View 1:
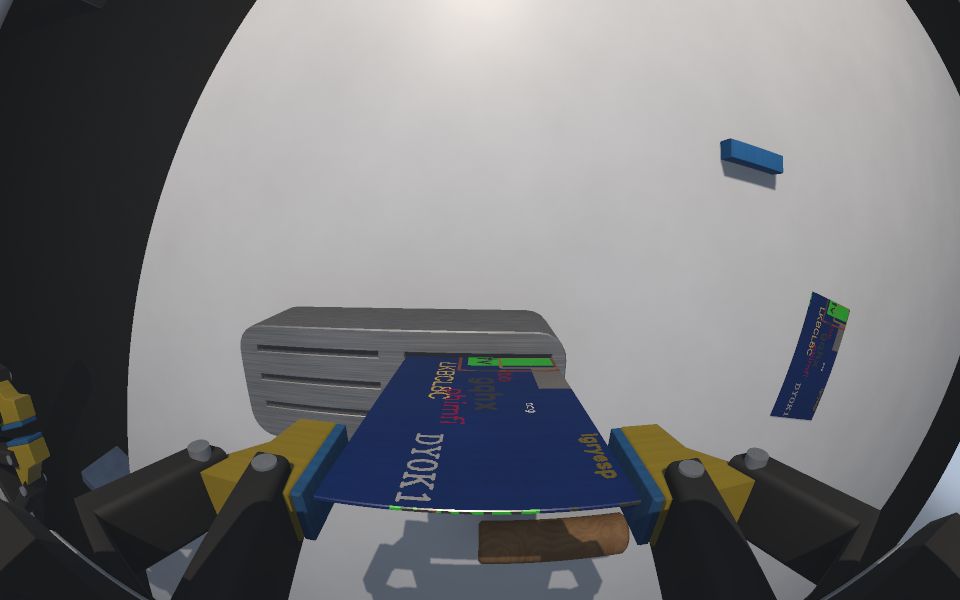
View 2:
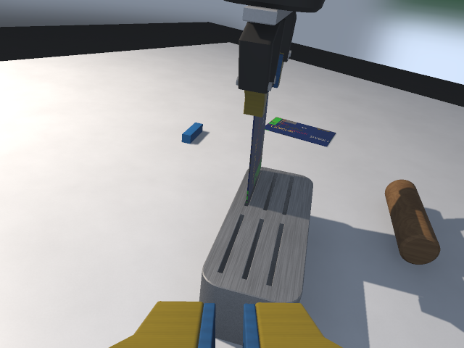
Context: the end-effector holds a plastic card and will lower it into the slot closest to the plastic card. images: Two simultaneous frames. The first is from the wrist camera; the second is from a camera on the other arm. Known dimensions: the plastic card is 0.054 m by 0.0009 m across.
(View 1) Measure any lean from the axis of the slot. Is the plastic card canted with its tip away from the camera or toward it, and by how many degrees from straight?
Tip away from the camera, 3°
